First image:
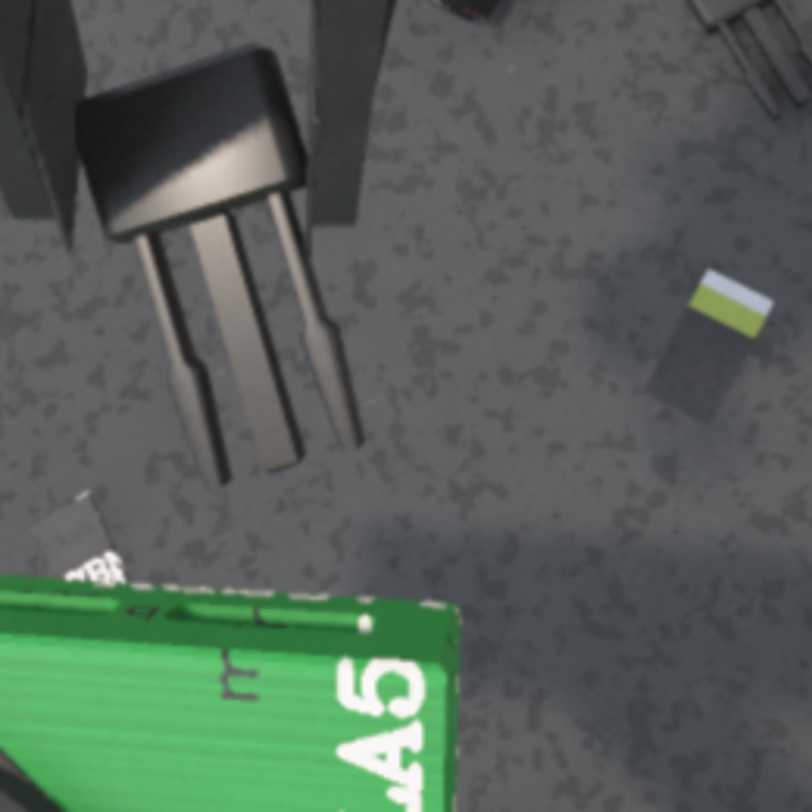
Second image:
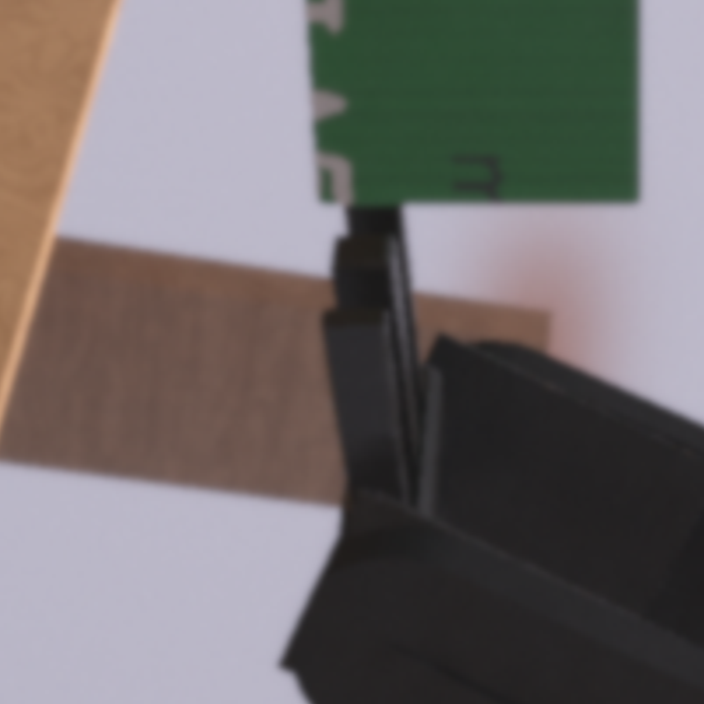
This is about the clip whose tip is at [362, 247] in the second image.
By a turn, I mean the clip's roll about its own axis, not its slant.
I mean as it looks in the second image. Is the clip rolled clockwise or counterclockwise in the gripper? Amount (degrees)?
Counterclockwise, 11°
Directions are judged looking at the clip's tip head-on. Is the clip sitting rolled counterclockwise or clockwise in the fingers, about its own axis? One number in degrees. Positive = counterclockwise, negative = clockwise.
+11
